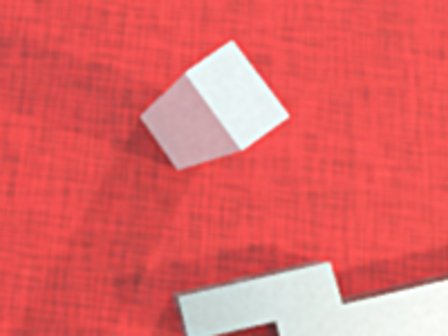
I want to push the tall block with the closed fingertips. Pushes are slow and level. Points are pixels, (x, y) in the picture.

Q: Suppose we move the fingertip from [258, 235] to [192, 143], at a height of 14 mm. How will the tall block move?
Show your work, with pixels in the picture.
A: In the picture, it goes mostly up.
The center of mass is at [200, 116]. Projected to the push's height, it's at [182, 127].
The push's line passes through the center of mass.
Pushing up, through the center of mass, slides it with almost no turn.
Answer: It slides along with almost no turn.
